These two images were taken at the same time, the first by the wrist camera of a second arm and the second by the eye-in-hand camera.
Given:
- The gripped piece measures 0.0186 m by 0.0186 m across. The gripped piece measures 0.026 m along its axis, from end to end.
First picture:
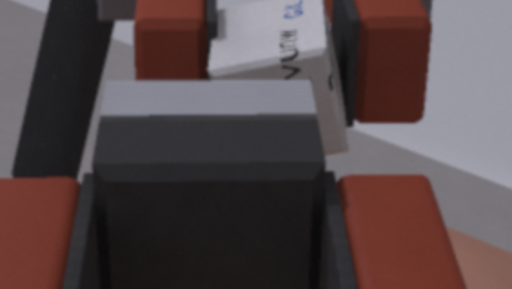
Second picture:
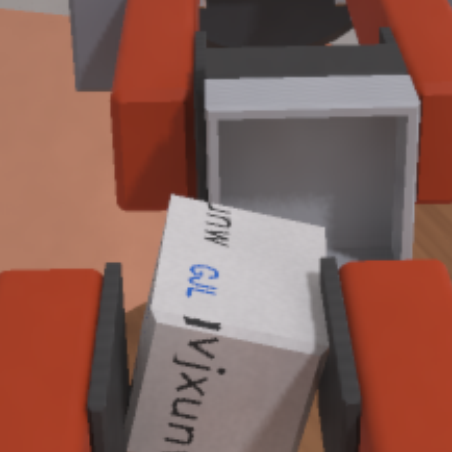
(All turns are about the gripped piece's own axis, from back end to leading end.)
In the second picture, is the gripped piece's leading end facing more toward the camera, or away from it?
away

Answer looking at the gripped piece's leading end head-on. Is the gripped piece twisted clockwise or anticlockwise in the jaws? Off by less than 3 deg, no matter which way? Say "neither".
anticlockwise

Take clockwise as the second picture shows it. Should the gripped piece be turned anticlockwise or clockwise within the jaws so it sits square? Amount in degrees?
14 deg anticlockwise
